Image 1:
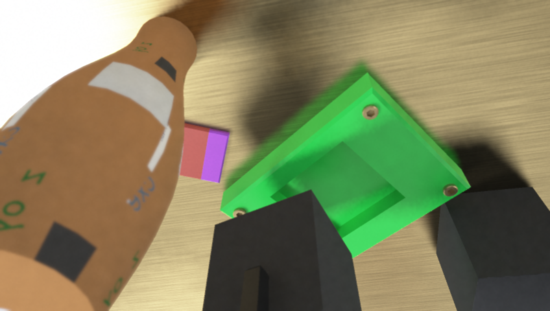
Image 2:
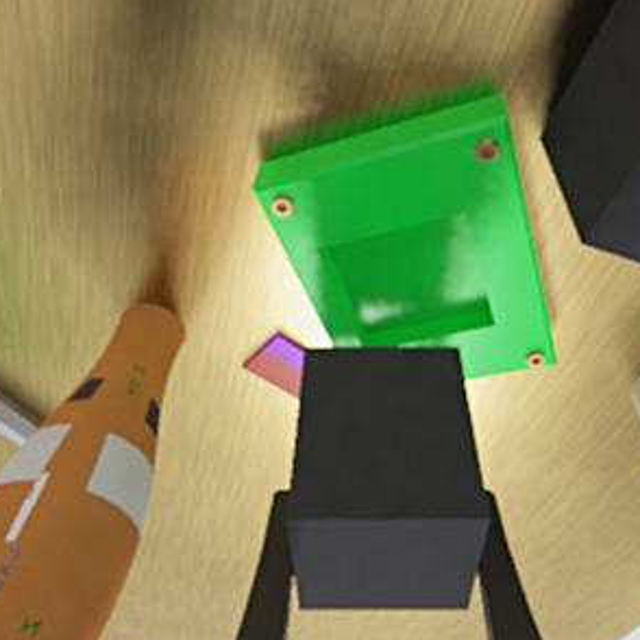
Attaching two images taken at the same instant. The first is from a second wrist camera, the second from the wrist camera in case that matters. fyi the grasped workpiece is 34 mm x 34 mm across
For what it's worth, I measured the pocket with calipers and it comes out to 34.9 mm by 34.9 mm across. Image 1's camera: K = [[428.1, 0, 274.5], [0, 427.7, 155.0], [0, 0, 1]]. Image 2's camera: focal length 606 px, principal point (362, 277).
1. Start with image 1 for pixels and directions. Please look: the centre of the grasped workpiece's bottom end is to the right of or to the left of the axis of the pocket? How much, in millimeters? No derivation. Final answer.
19 mm left
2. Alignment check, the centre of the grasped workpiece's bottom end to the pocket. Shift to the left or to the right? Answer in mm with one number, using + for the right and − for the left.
+19
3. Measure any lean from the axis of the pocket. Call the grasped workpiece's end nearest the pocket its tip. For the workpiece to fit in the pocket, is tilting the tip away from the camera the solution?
Yes
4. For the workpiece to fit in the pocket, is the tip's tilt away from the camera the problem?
No
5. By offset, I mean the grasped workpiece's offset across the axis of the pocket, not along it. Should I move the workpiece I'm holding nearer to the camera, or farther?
I should move it nearer.
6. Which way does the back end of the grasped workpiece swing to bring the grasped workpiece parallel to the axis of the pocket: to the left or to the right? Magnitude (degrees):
1° left
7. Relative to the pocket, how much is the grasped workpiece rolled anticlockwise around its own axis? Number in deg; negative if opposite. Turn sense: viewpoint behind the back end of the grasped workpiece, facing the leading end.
-19
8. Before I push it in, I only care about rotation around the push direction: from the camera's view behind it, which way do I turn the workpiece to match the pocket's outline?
Counterclockwise
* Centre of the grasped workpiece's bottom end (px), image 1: (285, 239)
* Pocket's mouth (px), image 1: (337, 197)
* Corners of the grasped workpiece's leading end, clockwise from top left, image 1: (214, 224), (311, 188), (351, 253), (264, 280)
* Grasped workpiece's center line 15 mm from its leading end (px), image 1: (286, 277)
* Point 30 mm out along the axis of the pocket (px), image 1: (346, 261)
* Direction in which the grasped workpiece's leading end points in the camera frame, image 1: [0.00, -0.62, 0.79]
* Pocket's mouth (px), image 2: (409, 289)
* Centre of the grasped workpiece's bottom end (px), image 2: (380, 397)
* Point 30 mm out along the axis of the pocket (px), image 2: (411, 383)
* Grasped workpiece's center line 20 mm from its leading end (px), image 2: (382, 471)
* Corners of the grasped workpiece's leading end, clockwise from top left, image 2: (304, 346), (459, 346), (446, 442), (312, 442)
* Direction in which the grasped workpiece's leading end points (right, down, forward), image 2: [0.00, -0.62, 0.79]
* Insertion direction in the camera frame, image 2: [0.05, -0.62, 0.78]
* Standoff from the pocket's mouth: 19 mm
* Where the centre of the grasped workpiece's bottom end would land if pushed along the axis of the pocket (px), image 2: (382, 341)
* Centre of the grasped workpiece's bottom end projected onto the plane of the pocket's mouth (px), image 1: (285, 201)
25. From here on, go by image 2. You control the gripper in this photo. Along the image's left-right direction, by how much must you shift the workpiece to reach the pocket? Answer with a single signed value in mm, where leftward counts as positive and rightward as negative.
-7 mm
